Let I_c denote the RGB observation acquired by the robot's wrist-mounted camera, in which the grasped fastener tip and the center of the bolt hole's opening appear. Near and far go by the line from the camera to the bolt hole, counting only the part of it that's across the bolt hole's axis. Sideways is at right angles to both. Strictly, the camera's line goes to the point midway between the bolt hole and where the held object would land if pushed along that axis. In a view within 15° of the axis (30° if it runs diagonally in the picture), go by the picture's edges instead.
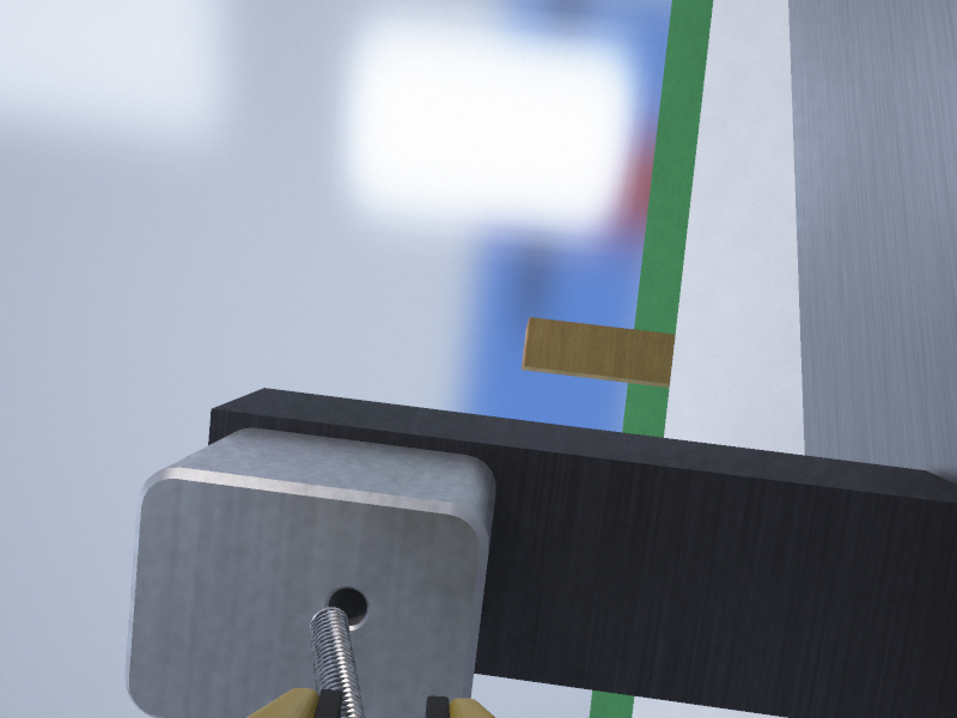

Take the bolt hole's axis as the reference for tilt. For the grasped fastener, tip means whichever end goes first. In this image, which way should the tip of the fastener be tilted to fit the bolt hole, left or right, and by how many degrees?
Right, 21 degrees
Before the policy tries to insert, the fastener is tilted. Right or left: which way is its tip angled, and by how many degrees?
Left, 21 degrees
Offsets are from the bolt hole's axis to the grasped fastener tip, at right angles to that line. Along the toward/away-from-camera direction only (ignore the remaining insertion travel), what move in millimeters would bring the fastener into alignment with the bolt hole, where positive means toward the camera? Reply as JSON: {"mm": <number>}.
{"mm": -3.5}
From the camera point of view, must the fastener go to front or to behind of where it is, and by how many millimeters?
To behind, 3.5 mm
